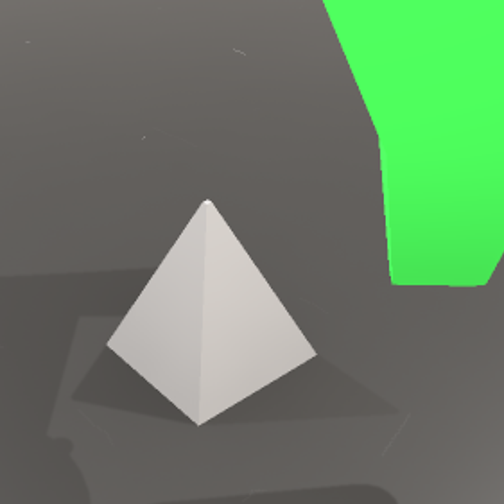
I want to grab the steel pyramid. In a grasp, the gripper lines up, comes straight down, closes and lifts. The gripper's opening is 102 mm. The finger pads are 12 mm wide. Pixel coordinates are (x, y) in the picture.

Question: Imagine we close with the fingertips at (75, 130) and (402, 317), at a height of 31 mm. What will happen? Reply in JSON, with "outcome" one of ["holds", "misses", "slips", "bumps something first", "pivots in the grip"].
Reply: {"outcome": "holds"}
